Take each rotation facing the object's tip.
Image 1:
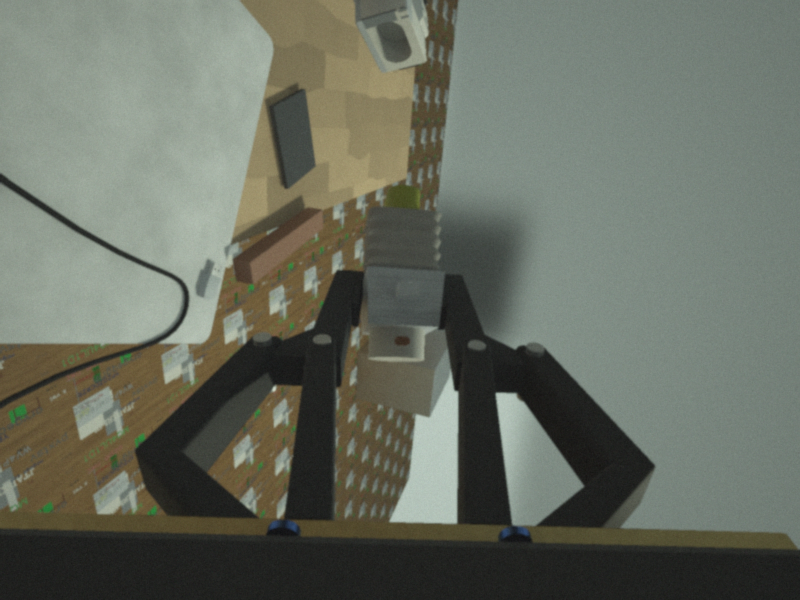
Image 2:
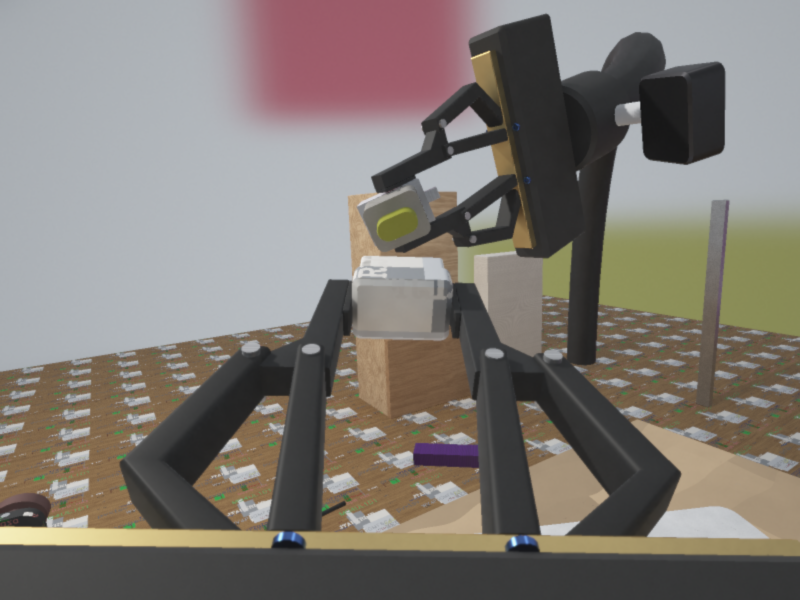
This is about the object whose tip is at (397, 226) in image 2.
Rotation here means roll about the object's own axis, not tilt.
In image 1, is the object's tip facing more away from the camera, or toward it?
away

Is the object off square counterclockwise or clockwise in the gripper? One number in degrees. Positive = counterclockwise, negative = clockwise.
+6
